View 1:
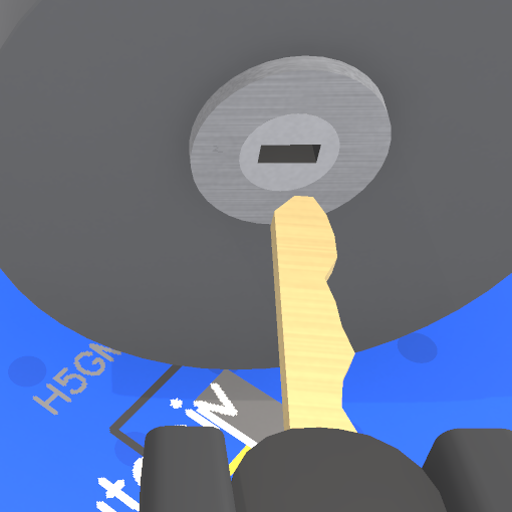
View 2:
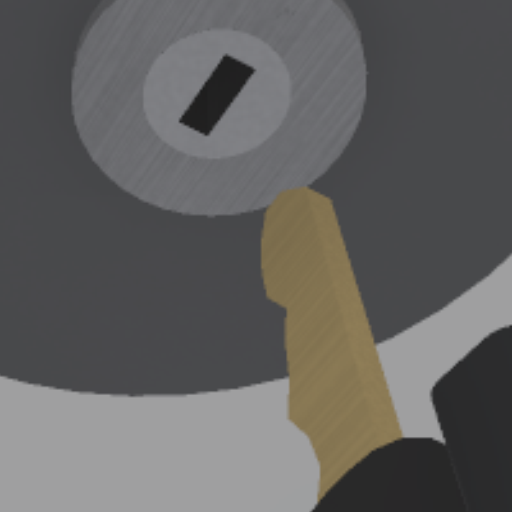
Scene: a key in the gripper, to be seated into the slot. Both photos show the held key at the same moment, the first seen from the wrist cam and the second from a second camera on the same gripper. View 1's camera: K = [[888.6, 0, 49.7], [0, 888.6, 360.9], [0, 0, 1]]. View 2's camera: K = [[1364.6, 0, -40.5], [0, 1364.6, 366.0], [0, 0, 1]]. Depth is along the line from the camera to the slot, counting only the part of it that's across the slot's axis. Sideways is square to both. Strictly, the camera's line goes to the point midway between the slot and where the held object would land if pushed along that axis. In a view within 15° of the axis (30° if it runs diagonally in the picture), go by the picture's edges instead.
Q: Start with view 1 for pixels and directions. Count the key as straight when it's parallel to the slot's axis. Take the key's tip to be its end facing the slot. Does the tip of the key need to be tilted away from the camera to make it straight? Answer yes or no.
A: no
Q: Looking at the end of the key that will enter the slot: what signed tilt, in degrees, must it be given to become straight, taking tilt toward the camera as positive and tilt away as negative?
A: 3.7°
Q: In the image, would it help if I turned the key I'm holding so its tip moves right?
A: No
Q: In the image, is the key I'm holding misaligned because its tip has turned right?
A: Yes
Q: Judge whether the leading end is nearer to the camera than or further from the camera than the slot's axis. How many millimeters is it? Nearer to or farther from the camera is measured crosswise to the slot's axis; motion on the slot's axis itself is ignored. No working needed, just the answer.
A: nearer, 6 mm
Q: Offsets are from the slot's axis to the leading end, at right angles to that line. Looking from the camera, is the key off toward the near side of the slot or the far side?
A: Near side
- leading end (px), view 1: [301, 204]
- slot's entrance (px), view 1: [288, 153]
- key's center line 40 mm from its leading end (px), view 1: [331, 494]
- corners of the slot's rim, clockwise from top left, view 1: [261, 144], [321, 144], [316, 162], [257, 163]
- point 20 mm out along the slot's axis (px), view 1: [310, 263]
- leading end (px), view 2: [285, 207]
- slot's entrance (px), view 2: [216, 95]
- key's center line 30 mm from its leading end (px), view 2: [348, 451]
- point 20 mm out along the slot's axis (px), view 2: [220, 223]
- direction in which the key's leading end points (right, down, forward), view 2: [0.05, -0.62, 0.78]
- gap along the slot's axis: 15 mm
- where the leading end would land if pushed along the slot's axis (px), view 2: [276, 109]
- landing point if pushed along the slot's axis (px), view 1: [285, 121]
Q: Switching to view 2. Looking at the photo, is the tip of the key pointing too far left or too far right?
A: It's pointing too far left.
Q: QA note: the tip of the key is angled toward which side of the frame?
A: Left
